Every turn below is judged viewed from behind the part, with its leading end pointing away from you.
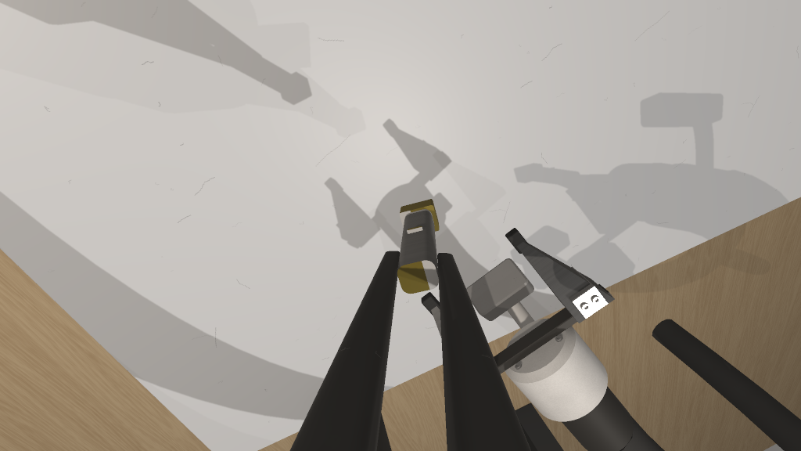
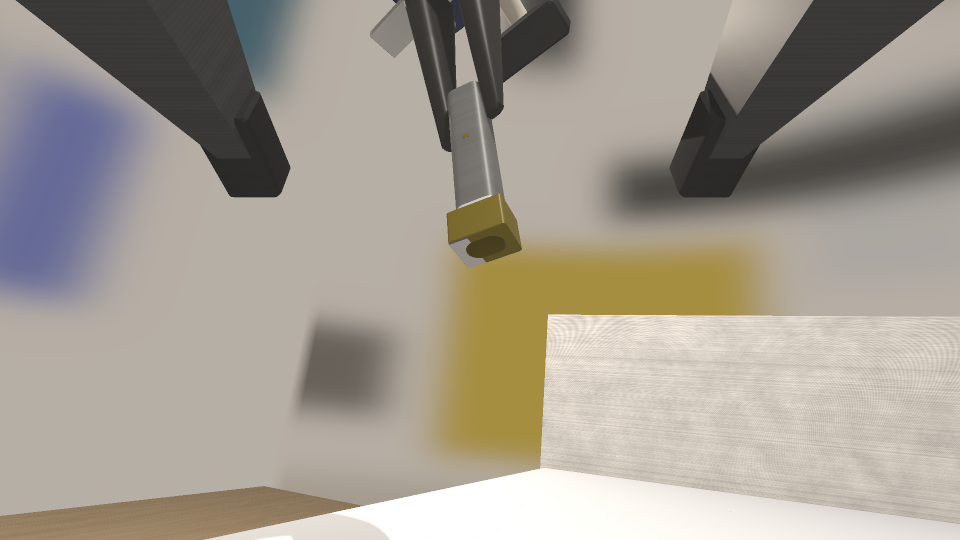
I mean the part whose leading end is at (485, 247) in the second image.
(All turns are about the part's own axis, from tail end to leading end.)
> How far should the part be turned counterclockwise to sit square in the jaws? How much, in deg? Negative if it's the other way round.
-17
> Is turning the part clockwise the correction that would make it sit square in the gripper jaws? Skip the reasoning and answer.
Yes
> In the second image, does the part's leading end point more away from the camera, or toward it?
Toward
